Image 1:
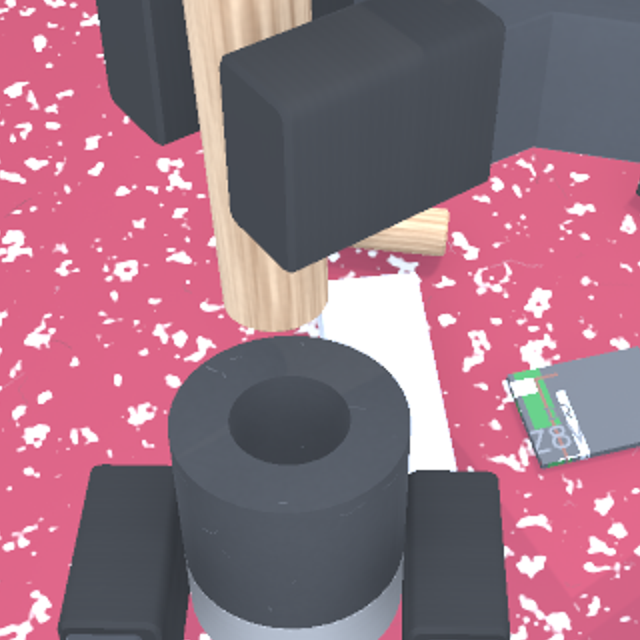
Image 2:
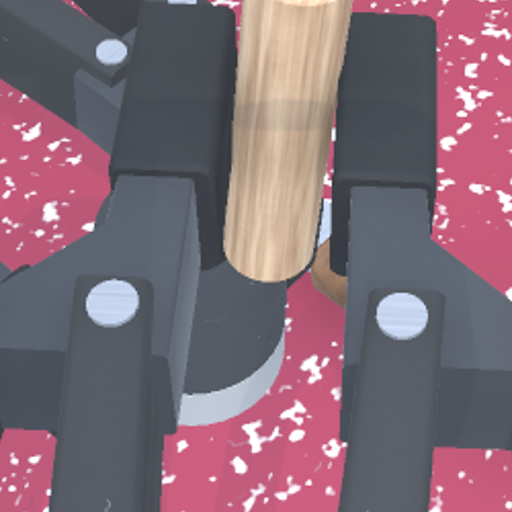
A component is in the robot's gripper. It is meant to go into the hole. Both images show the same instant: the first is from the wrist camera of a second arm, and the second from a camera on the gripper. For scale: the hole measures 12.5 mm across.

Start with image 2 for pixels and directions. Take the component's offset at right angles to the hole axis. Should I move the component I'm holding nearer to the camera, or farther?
I should move it farther.
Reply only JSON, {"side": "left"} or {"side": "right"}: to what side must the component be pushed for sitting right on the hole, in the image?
{"side": "left"}
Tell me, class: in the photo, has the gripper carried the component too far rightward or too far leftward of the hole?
It has carried it too far rightward.
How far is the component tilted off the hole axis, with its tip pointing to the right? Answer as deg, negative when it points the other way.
-3
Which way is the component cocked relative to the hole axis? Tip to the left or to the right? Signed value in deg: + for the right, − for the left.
-3
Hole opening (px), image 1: x=289, y=419
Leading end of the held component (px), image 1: x=276, y=301
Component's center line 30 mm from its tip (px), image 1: x=250, y=37
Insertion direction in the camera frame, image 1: [-0.02, 0.65, 0.76]
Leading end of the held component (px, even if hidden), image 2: x=268, y=246
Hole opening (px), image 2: x=191, y=231
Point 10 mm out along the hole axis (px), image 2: x=189, y=183
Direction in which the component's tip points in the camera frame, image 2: [-0.13, 0.68, 0.72]
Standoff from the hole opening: 5.7 mm
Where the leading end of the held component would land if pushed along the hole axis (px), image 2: x=267, y=272
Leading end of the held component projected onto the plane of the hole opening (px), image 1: x=278, y=341
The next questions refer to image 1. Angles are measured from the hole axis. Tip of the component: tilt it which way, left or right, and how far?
2° to the left
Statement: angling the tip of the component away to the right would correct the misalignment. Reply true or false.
false
